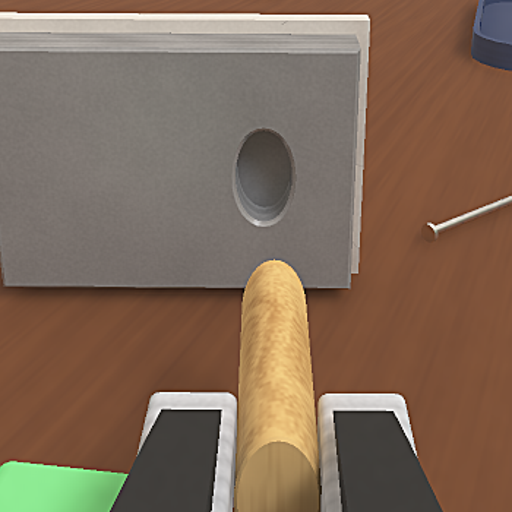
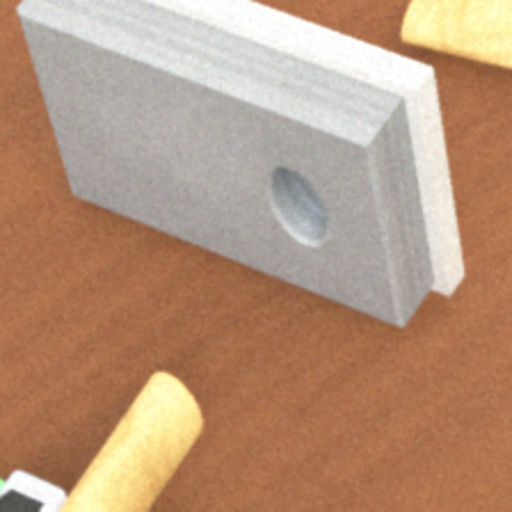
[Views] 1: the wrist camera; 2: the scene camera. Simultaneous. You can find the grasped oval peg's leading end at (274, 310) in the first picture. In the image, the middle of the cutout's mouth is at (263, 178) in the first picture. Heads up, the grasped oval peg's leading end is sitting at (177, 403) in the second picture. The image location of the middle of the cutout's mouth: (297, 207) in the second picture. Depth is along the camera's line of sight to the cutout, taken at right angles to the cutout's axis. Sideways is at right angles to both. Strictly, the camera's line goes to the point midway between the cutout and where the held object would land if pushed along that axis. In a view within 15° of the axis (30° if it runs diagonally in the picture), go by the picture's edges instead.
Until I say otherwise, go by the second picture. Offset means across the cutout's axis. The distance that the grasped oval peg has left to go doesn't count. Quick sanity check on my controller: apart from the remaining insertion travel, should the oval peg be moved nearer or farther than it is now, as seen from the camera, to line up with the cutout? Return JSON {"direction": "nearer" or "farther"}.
{"direction": "nearer"}

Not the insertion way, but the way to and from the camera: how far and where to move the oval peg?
1.3 mm closer to the camera

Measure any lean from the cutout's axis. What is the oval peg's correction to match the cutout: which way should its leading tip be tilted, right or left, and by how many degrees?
Right, 2 degrees

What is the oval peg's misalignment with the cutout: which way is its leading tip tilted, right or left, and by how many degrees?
Left, 2 degrees

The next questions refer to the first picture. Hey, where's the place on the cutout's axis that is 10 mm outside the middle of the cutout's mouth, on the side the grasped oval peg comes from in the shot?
(262, 200)

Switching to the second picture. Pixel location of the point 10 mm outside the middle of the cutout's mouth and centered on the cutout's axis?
(266, 249)

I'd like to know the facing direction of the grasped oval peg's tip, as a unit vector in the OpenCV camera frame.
[0.42, -0.66, 0.62]

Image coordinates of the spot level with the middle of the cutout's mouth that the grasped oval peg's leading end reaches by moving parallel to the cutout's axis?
(311, 221)

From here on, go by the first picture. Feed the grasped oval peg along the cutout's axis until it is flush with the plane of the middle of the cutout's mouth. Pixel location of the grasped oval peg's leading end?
(275, 191)
